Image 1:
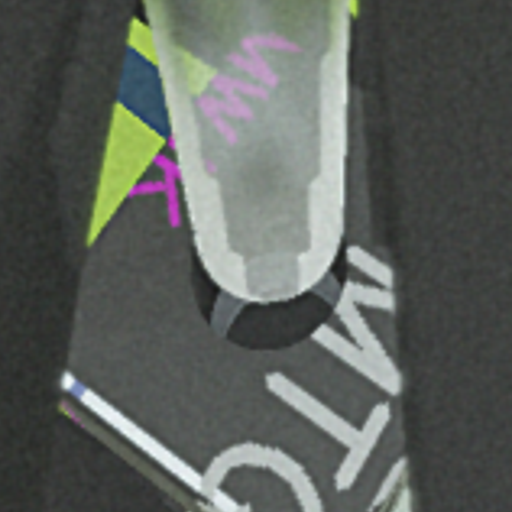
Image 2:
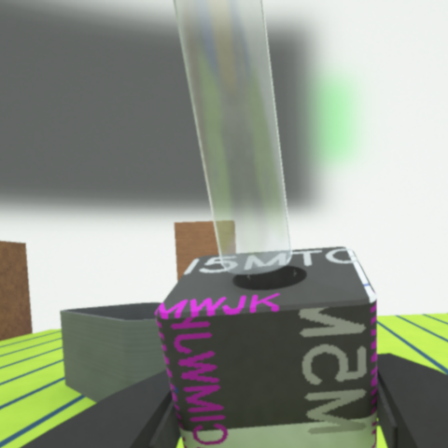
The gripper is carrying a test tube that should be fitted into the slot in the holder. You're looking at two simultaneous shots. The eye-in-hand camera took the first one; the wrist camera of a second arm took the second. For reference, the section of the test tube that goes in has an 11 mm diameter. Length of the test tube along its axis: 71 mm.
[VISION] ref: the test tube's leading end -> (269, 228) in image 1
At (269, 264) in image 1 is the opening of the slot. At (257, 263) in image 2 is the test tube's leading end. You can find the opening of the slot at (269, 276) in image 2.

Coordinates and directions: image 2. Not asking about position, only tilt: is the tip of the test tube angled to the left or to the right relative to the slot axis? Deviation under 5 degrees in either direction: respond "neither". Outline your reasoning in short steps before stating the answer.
Tip at (257, 263)
30 mm back along its center line: (225, 44)
If it were straight, that would be at (233, 43)
The difference has a component of 8.4 px to the left
At about 7.78 px/mm, that's 8.4 / 7.78 = 1.1 mm
Its tail end leans asin(1.1 / 30) = 2° that way, so its tip points to the right
=> neither
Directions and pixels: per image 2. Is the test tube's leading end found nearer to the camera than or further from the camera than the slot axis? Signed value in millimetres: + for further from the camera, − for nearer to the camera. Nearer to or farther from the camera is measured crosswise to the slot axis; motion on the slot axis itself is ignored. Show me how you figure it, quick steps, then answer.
Image 2: tip at (257, 263), slot at (269, 276)
Image 1: tip at (269, 228), slot at (269, 264)
Let g be the gap along the axis, d the offset away from image 2's camera, and s the offset to the right in image 2
s ≈ -1.7 mm
In image 2 it looks 2.2 mm out along the axis: 0.95 g + 0.32 d = 2.2
In image 1 it looks 0.5 mm across the axis (right is positive): 0.75 d - 0.66 s = 0.5
Solving: g = 2.6 mm, d = -0.8 mm
=> -0.8
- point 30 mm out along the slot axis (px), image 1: (244, 129)
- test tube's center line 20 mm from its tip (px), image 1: (260, 129)
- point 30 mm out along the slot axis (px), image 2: (248, 66)
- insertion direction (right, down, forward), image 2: [0.06, 0.93, 0.36]
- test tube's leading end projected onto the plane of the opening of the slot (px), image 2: (259, 279)
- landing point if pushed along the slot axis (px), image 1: (271, 238)
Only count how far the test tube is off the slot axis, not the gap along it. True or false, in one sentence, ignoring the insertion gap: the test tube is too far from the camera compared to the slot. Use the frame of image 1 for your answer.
True, it is too far from the camera.
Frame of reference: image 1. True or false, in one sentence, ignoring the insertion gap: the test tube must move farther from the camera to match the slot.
False, it must not move farther from the camera.
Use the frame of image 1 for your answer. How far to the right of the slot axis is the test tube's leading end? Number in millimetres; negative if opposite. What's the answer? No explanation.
0.5
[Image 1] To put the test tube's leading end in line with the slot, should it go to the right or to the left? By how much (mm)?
0.5 mm left
